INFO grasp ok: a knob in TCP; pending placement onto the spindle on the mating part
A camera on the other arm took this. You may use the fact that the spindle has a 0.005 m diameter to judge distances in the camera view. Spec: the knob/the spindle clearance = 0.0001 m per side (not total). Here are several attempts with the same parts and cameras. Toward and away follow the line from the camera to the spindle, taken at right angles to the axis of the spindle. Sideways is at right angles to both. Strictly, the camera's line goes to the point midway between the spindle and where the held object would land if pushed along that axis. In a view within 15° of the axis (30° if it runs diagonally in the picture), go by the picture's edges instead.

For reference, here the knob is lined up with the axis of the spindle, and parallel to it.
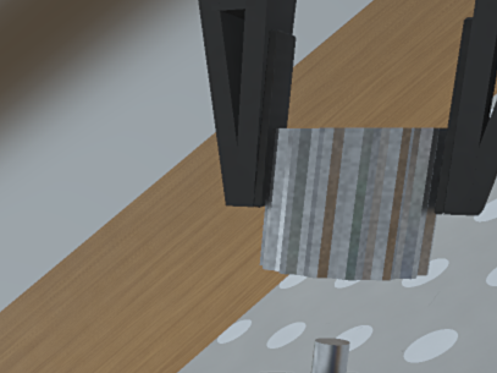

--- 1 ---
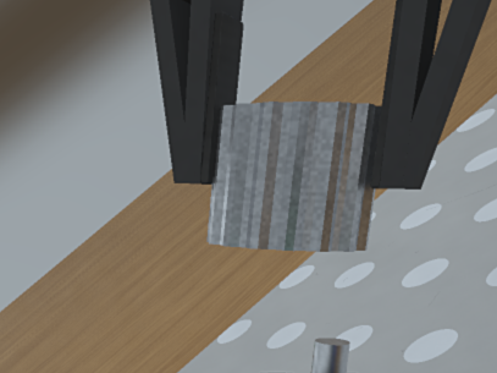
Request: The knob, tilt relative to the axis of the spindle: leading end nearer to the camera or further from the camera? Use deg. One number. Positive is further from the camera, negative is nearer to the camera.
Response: -3
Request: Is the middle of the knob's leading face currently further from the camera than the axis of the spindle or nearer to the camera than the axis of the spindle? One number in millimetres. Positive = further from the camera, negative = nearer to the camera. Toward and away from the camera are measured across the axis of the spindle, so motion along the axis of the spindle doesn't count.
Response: 1.6
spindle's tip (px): x=332, y=341
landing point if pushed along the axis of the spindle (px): x=275, y=335

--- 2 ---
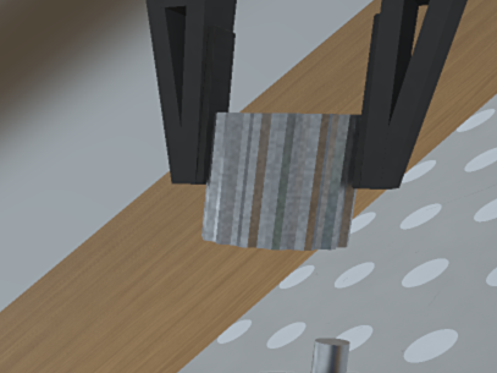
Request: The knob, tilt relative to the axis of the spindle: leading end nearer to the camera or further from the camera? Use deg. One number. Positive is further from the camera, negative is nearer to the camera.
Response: 1
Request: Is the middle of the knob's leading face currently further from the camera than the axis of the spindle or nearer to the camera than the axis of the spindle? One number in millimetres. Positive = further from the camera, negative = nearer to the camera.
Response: 13.3
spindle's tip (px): x=332, y=341
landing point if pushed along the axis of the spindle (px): x=265, y=320

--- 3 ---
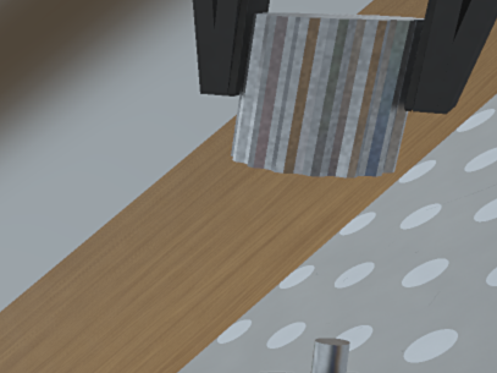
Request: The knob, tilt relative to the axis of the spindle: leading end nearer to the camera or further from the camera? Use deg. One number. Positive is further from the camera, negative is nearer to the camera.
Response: 8
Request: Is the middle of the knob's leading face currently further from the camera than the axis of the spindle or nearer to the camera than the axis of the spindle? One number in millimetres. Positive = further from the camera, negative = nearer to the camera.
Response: 3.3
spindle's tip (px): x=332, y=341
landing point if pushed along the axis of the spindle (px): x=292, y=334

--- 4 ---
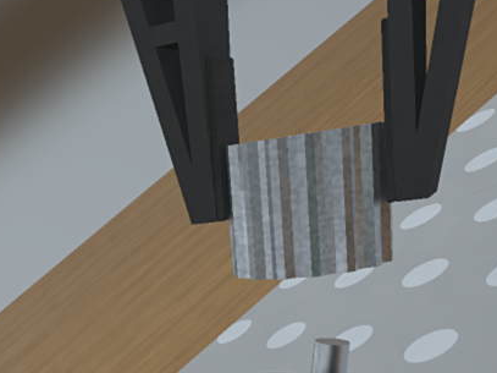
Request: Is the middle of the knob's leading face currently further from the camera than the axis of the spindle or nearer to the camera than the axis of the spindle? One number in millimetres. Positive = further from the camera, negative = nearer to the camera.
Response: 4.4
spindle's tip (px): x=332, y=341
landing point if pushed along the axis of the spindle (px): x=303, y=333

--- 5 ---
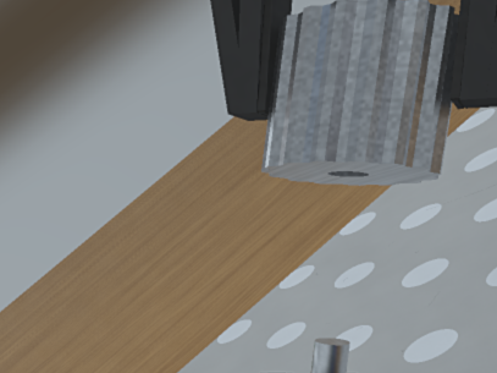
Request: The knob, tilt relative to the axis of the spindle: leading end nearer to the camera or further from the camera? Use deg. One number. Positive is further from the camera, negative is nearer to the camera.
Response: -10
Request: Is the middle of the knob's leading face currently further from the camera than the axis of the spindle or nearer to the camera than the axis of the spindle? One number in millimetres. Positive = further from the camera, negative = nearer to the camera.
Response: -4.3
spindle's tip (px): x=332, y=341
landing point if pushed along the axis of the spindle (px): x=326, y=347

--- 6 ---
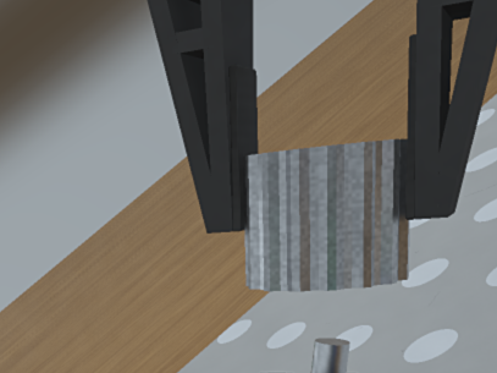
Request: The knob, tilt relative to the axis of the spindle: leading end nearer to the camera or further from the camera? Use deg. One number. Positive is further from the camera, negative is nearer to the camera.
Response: -2
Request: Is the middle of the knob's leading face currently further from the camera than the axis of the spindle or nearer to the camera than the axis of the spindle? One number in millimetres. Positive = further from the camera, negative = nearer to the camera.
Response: 3.4
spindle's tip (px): x=332, y=341
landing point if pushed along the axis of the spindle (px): x=318, y=335

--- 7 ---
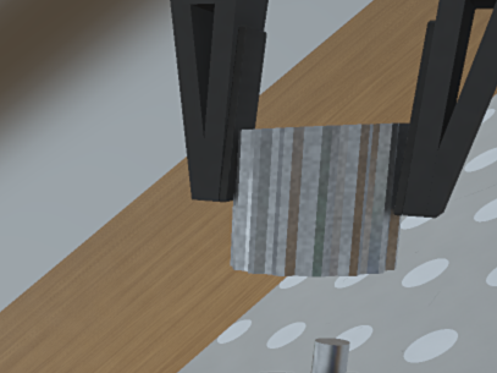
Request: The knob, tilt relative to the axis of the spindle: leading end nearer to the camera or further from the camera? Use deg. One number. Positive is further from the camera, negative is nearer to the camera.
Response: 0
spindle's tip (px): x=332, y=341
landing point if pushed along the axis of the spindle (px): x=302, y=340
